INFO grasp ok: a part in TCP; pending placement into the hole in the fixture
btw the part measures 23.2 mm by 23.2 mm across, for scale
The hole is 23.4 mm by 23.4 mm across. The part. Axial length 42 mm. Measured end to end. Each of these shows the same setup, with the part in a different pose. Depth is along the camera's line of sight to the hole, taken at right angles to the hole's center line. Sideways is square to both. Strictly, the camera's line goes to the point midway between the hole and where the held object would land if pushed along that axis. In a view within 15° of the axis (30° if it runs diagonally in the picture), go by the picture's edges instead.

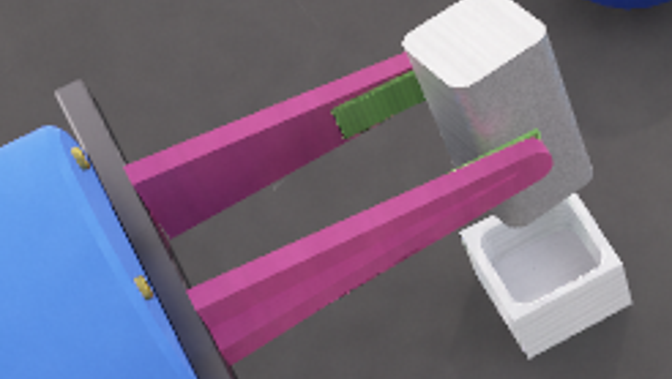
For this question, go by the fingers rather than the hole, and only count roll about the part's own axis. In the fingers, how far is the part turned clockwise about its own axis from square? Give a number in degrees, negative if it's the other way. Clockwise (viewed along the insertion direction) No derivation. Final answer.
-11
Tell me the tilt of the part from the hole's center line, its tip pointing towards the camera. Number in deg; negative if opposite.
12
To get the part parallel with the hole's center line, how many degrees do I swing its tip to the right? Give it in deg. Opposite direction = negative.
-2
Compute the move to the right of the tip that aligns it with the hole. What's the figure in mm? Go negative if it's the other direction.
-2
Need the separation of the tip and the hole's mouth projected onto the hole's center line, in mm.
29

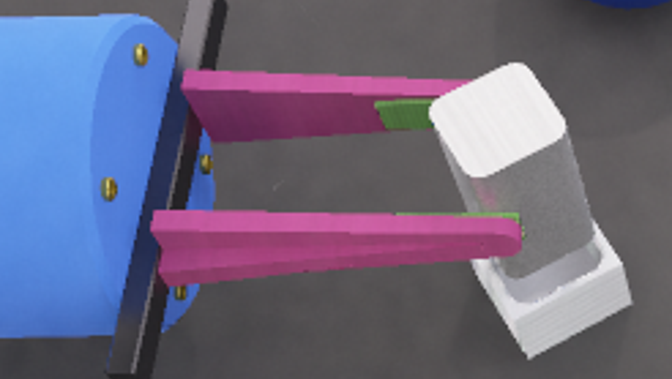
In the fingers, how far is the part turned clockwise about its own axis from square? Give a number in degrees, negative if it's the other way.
-31
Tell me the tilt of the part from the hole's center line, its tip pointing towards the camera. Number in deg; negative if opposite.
0
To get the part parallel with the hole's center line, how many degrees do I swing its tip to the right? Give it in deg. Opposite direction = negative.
0
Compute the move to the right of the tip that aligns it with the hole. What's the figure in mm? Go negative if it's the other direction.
0
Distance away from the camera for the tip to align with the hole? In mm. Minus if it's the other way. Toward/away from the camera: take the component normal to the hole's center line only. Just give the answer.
0
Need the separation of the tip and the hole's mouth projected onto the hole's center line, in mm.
10
